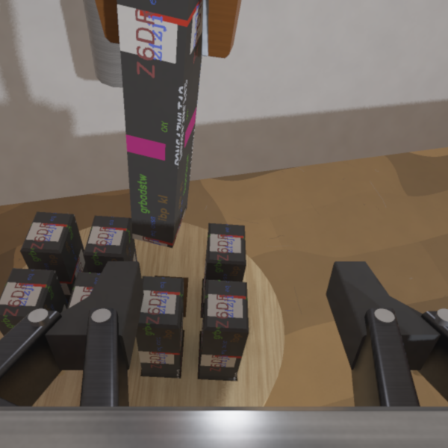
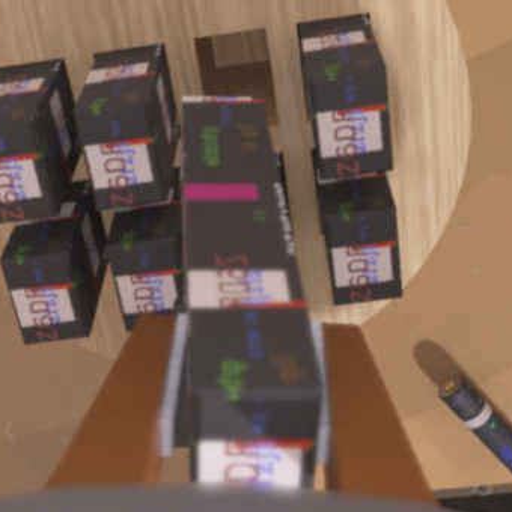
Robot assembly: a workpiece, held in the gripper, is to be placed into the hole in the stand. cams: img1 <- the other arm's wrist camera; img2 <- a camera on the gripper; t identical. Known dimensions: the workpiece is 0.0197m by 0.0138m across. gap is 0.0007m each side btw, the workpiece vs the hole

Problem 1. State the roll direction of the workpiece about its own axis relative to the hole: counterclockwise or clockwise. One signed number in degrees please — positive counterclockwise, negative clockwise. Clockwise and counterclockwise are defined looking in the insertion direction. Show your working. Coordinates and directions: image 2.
Across its tip, its midline runs from (186, 148) to (254, 149)
Matched to the hole, that would run from (187, 154) to (254, 143)
So it's rolled about 10° clockwise
Answer: -10
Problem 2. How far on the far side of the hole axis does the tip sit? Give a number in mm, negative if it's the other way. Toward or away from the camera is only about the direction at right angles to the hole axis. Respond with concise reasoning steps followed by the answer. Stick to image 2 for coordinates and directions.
Image 2: tip at (220, 148), hole at (237, 82)
Image 1: tip at (160, 224), hole at (169, 295)
Let g be the gap along the axis, d the offset away from image 2's camera, and s the offset to the right in image 2
s ≈ -2.7 mm
In image 2 it looks 11.4 mm out along the axis: 0.3 g + 0.96 d + 0.02 s = 11.4
In image 1 it looks 25.1 mm out along the axis: 0.58 g - 0.78 d - 0.25 s = 25.1
Solving: g = 40.9 mm, d = -0.9 mm
Answer: -0.9
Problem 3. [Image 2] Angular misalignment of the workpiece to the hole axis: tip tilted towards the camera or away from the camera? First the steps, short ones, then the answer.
Tip at (220, 148)
50 mm back along its center line: (236, 293)
If it were straight, that would be at (212, 279)
The difference has a component of 13.4 px away from the camera
At about 6.42 px/mm, that's 13.4 / 6.42 = 2.1 mm
Its back end leans asin(2.1 / 50) = 2° that way, so its tip points towards the camera
Answer: towards
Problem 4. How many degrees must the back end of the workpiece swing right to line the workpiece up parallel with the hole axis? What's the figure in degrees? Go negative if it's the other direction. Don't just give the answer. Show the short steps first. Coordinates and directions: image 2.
Tip at (220, 148)
50 mm back along its center line: (236, 293)
If it were straight, that would be at (212, 279)
The difference has a component of 24.3 px right
At about 7.26 px/mm, that's 24.3 / 7.26 = 3.3 mm
Its back end leans asin(3.3 / 50) = 4° that way, so its tip points left
Answer: -4
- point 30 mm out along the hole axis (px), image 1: (168, 248)
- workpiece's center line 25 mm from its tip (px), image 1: (162, 167)
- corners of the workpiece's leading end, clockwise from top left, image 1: (151, 202), (183, 210), (170, 247), (135, 238)
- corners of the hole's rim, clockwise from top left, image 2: (193, 38), (266, 27), (279, 125), (209, 135)
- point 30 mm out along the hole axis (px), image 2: (235, 131)
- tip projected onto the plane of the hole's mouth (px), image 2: (224, 78)
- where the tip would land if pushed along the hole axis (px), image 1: (164, 293)
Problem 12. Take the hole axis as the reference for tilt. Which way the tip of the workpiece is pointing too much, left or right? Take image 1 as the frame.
It points too much to the left.
